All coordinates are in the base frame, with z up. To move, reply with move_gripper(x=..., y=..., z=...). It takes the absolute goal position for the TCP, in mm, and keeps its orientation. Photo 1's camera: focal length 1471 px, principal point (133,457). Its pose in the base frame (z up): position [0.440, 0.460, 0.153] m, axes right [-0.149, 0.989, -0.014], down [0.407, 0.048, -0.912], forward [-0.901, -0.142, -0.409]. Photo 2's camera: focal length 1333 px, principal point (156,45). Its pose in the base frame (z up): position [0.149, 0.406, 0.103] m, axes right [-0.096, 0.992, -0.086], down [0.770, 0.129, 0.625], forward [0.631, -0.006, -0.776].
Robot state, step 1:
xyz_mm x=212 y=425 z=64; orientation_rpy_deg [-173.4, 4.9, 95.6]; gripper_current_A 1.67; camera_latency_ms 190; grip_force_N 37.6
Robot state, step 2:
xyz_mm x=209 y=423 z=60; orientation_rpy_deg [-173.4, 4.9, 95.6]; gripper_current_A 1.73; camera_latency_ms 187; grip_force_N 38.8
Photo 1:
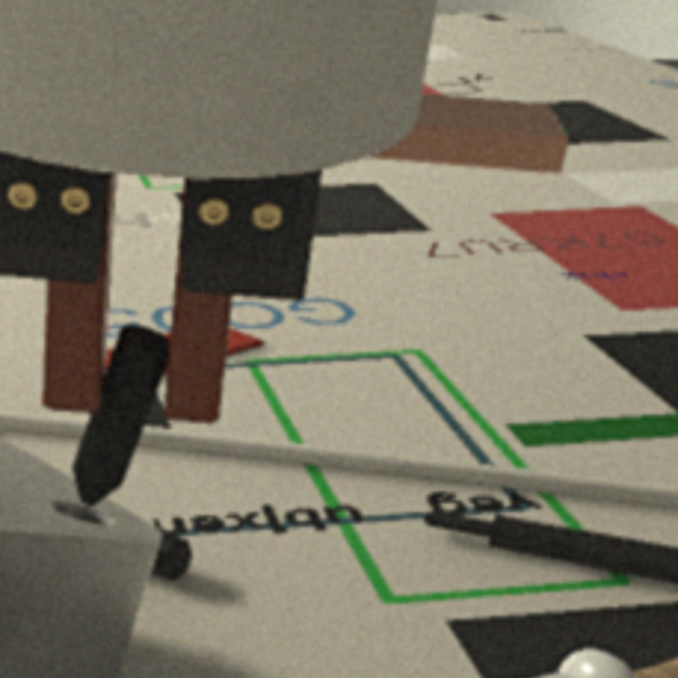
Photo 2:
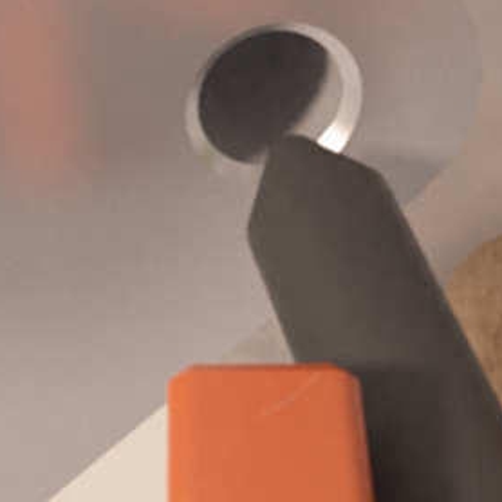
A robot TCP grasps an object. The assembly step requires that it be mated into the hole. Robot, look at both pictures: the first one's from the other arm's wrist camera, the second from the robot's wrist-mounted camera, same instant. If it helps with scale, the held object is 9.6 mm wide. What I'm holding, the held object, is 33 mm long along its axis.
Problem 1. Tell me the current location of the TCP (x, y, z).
x=209 y=423 z=60
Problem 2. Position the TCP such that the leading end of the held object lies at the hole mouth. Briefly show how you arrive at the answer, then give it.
Now at x=209 y=423 z=60
Move by x=-1 y=-1 z=-3
x: 209 - 1 = 208
y: 423 - 1 = 422
z: 60 - 3 = 57
Final answer: move_gripper(x=208, y=422, z=57)
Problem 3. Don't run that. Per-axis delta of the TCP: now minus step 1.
x=-3 y=-2 z=-4
